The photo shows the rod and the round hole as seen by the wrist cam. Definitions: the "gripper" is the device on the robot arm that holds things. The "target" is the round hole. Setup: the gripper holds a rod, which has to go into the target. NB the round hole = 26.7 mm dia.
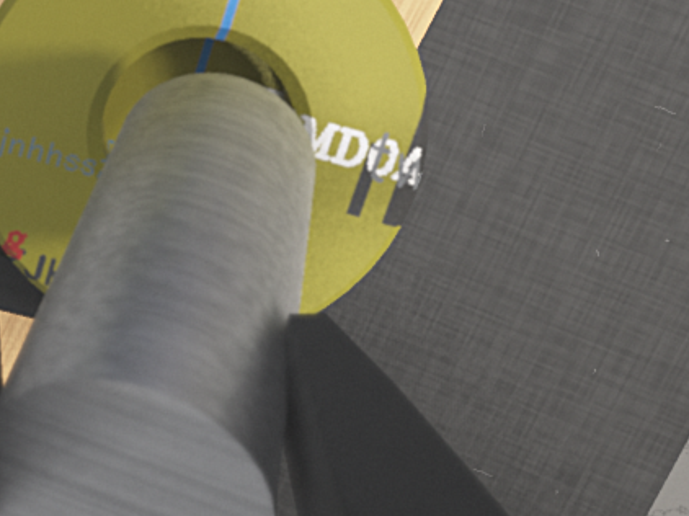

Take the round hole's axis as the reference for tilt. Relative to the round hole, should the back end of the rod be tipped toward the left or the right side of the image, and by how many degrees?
Toward the right side, 15 degrees

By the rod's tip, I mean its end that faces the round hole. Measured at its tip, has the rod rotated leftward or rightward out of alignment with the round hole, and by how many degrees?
Rightward, 15°

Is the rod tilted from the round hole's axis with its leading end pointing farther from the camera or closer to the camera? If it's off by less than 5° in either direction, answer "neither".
Closer

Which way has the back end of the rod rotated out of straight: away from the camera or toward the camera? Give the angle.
Away from the camera, 11°

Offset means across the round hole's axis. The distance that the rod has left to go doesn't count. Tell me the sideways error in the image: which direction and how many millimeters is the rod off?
Right, 1 mm

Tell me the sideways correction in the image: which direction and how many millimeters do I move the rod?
Left, 1 mm

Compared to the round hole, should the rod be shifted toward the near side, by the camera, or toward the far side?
Toward the near side, 2 mm.

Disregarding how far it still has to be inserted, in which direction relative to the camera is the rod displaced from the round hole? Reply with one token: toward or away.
away

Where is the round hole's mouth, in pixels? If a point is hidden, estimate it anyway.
[199, 136]

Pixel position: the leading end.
[214, 161]

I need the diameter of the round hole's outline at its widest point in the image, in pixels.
197 px

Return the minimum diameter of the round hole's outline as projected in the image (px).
187 px

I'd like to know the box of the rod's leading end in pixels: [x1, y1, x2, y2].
[119, 73, 315, 243]

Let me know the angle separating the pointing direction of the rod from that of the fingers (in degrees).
15°

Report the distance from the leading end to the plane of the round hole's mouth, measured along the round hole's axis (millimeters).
6 mm

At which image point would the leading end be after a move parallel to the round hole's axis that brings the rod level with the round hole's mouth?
[211, 147]

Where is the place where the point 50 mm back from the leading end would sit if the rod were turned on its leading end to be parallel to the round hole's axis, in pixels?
[259, 343]
